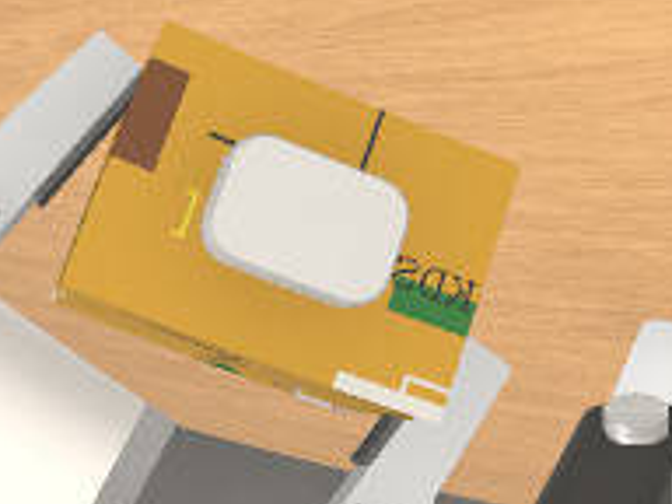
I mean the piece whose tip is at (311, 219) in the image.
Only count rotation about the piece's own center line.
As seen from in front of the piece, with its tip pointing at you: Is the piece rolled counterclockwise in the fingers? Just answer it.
yes

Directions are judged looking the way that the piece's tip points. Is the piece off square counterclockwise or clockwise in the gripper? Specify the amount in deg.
clockwise, 18.9°
